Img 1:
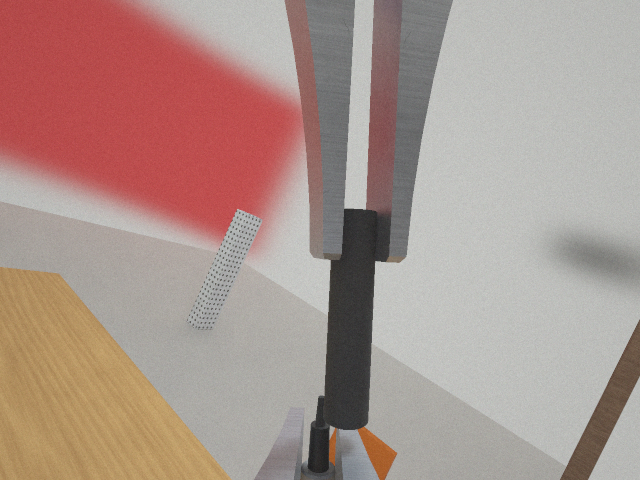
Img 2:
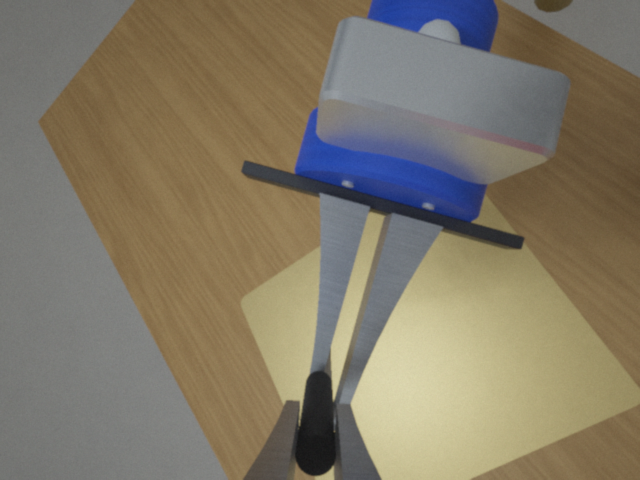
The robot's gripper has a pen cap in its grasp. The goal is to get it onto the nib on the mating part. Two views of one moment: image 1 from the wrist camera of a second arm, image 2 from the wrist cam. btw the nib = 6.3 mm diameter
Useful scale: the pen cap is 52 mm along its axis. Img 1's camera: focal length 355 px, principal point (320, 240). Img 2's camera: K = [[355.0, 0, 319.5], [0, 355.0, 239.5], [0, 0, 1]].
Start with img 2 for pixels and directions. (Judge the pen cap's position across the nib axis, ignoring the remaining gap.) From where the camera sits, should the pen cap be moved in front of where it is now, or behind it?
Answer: behind

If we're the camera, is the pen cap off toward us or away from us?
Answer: toward us

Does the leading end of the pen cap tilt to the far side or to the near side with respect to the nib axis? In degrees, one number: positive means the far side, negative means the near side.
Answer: 0.0
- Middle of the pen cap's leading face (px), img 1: (345, 419)
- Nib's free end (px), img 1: (321, 396)
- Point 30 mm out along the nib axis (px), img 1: (326, 295)
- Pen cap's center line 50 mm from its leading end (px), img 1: (354, 220)
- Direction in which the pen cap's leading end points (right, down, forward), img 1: [-0.05, 1.00, -0.03]
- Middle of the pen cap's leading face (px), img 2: (318, 384)
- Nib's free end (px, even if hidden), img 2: (322, 425)
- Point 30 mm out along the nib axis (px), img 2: (321, 468)
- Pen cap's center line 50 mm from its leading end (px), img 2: (315, 451)
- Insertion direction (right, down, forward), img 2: [0.02, 0.03, 1.00]
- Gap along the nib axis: 2 mm
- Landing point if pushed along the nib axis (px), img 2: (318, 382)
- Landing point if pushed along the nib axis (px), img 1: (345, 425)

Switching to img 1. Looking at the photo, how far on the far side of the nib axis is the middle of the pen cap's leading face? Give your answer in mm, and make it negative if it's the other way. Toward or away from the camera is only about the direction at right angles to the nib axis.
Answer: -17

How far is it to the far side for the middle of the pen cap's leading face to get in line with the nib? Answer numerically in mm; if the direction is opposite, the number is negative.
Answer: 17
